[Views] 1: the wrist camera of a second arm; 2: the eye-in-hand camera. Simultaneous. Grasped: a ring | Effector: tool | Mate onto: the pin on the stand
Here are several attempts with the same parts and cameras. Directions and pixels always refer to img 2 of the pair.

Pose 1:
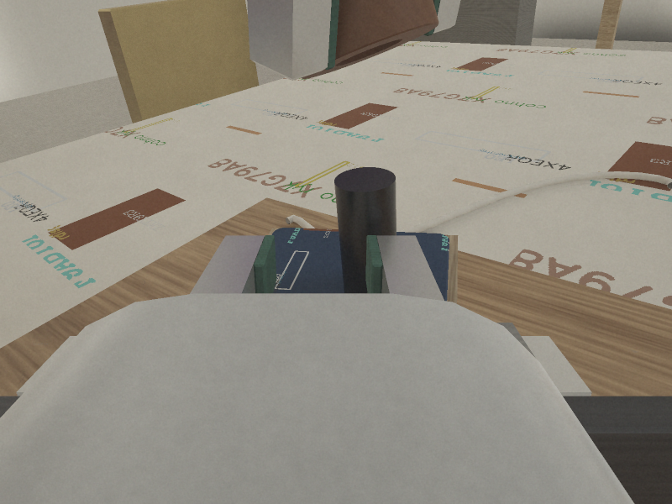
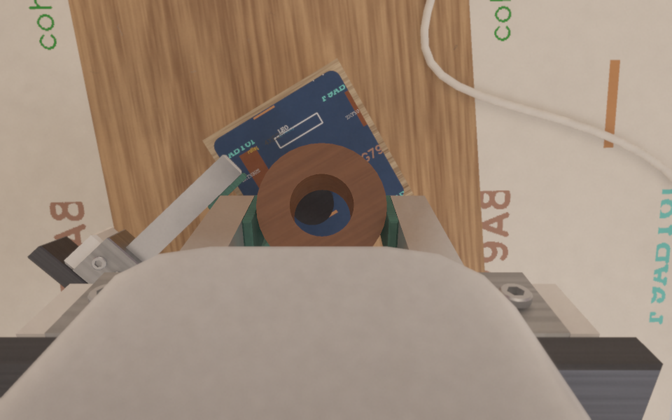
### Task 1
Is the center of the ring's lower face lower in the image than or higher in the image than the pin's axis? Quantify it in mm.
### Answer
higher, 0.4 mm
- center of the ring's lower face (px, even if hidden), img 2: (322, 216)
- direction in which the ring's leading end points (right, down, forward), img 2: [-0.02, 0.21, 0.98]

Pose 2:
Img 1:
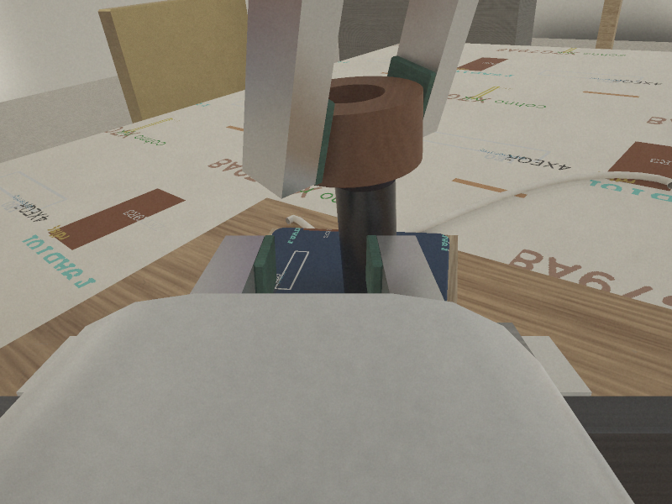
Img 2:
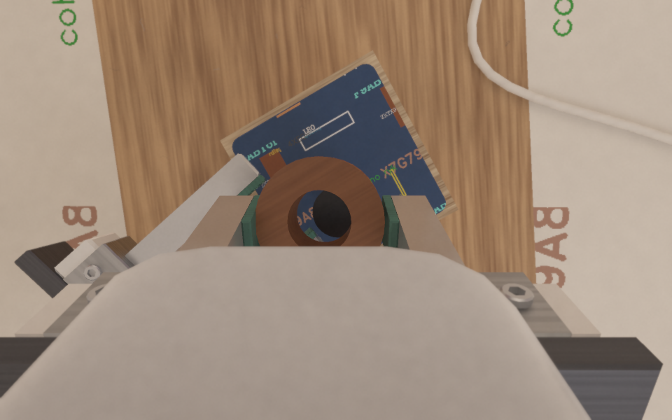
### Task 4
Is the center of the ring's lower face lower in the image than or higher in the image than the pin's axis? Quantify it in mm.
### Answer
higher, 0.1 mm
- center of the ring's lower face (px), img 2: (324, 214)
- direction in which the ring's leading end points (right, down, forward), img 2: [0.06, -0.11, 0.99]

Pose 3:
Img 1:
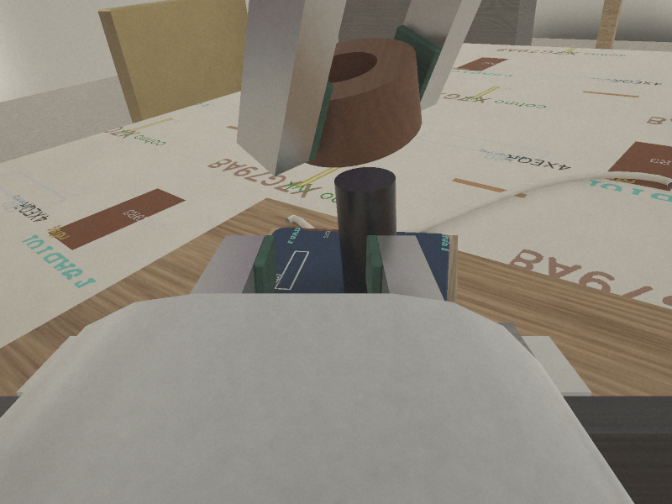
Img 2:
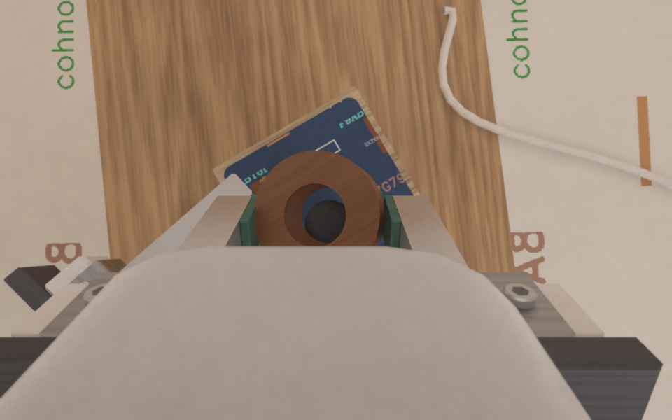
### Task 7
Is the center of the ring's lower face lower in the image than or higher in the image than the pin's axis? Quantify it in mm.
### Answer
higher, 2.7 mm
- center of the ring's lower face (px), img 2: (328, 215)
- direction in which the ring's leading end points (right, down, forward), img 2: [0.21, 0.01, 0.98]

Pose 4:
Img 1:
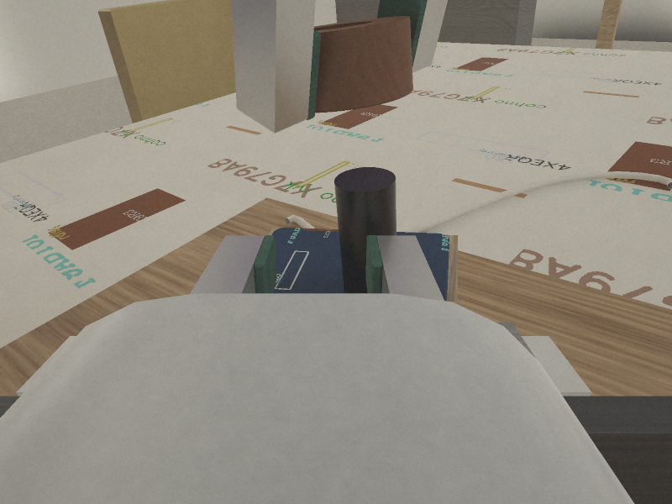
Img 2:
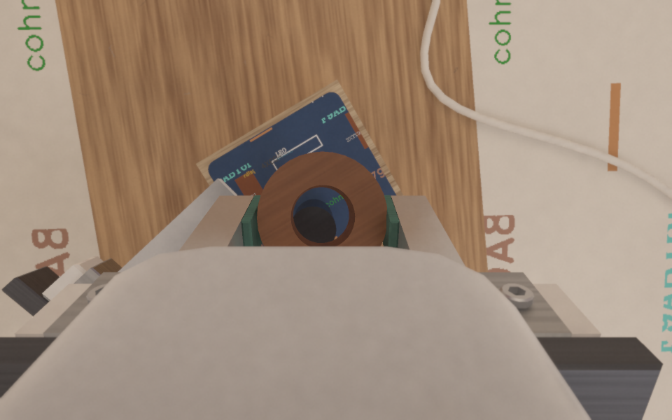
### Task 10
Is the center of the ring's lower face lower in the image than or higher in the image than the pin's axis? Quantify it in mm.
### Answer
higher, 7.3 mm
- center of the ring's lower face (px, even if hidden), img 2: (321, 215)
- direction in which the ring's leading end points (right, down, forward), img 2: [-0.06, -0.02, 1.00]
